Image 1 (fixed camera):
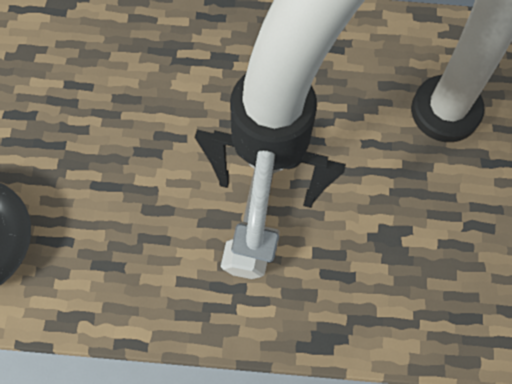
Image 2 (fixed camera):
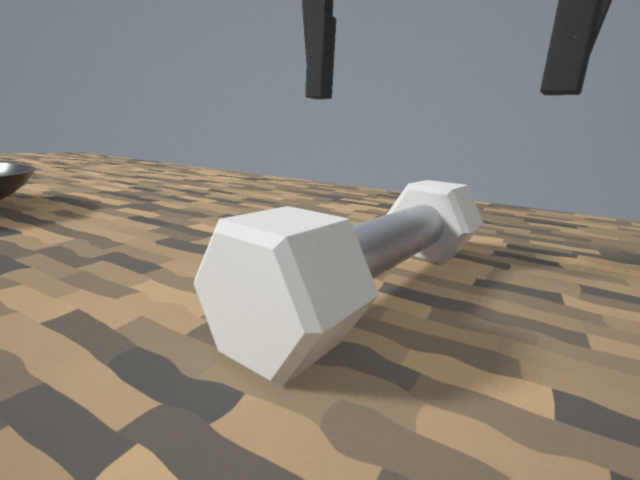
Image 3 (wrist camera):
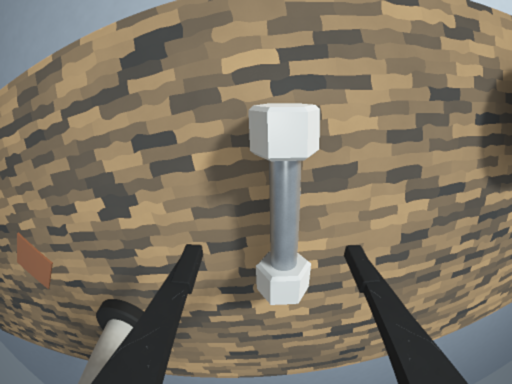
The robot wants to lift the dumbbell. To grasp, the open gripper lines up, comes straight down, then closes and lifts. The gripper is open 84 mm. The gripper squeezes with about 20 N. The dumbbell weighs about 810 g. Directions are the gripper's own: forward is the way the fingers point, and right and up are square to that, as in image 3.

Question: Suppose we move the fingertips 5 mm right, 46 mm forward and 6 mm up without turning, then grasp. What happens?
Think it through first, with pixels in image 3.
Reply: Open fingertips: (221, 206) and (335, 207)
Their height above the table: 38 mm
Way in: clear.
Between the pads: nothing. They close 4 mm short of it.
Answer: The fingers miss it, and close on air.
